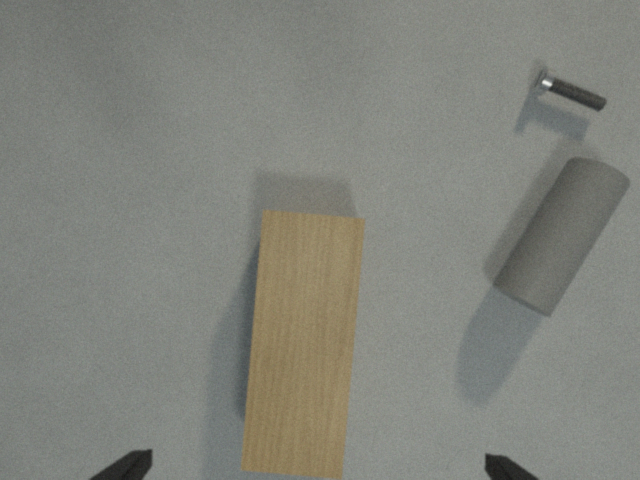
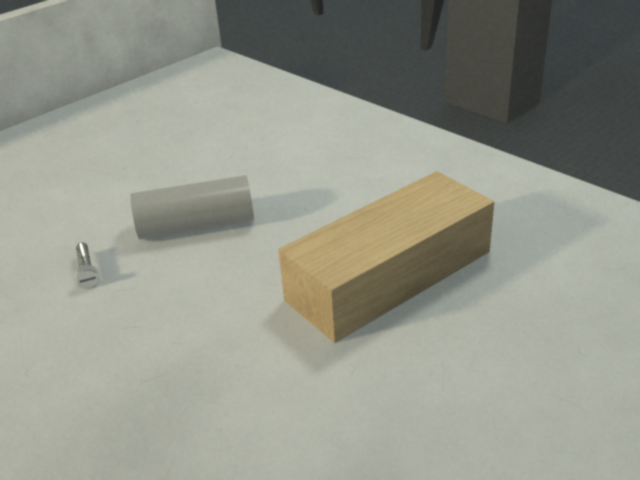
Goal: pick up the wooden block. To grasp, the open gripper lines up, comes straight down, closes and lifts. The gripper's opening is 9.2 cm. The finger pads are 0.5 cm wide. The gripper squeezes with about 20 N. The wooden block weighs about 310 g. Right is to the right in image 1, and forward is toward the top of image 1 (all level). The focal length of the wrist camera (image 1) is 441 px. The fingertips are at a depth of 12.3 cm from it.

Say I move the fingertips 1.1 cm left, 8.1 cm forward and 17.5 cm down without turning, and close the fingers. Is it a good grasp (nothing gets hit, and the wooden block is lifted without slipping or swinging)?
No
